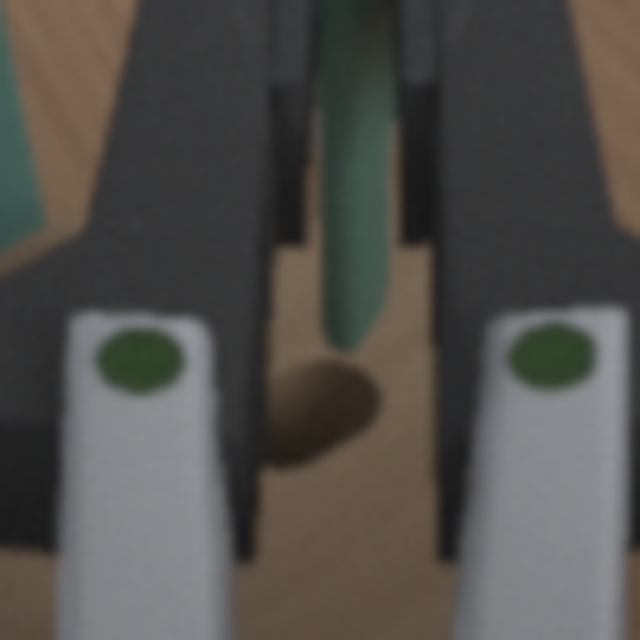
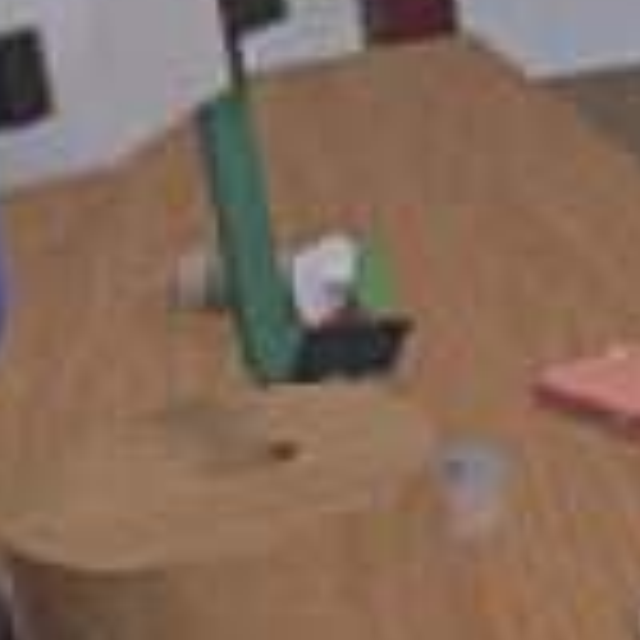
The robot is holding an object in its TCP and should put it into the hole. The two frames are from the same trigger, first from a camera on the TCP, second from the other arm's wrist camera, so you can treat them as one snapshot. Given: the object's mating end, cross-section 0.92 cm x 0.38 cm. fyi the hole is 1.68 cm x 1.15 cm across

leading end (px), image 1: (355,334)
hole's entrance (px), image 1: (301,414)
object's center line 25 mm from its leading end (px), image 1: (355,217)
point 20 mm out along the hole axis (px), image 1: (297,334)
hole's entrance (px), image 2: (246,459)
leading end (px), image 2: (274,383)
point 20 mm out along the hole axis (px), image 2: (222,342)
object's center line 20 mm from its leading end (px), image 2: (251,262)
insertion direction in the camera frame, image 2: [0.13, 0.90, 0.41]
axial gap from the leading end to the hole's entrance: 0.011 m
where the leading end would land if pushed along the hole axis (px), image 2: (287,448)
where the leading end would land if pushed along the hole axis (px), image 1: (355,379)
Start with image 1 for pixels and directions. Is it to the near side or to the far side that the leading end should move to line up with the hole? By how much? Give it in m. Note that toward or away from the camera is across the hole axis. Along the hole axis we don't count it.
0.004 m to the near side
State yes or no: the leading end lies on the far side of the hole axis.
yes
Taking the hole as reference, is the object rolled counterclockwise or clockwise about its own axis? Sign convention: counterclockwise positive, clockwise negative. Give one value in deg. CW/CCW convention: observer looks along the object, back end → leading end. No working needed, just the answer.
25.2
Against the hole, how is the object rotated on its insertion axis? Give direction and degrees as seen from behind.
Anticlockwise 25.2°
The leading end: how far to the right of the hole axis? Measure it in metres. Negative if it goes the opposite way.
0.005
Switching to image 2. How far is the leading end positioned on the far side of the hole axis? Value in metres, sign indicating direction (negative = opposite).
0.001
